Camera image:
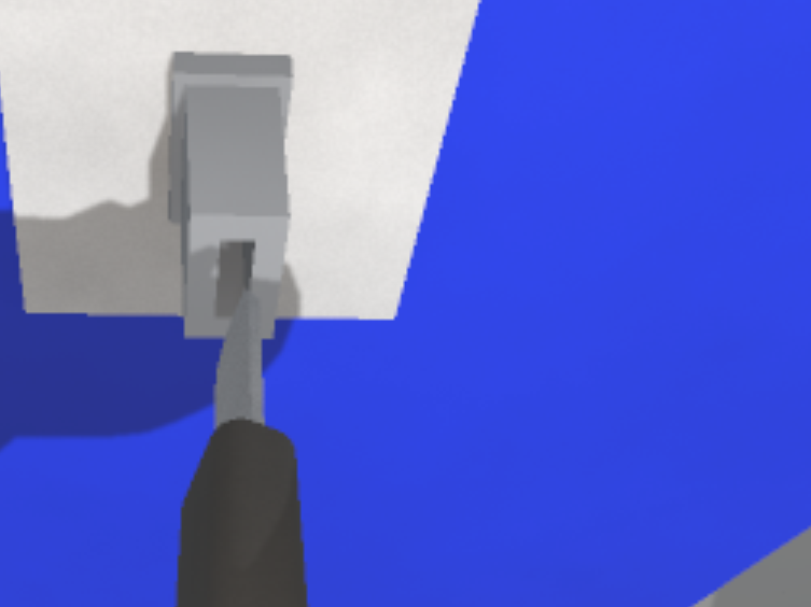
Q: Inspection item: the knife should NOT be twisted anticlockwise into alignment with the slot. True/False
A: False
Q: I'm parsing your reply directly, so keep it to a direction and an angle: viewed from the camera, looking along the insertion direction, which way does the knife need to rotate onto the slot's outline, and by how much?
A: counterclockwise 18°
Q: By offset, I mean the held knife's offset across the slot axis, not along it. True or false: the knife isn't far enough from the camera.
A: True
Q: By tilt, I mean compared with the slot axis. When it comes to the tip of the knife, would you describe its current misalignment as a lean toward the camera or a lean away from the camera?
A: Away
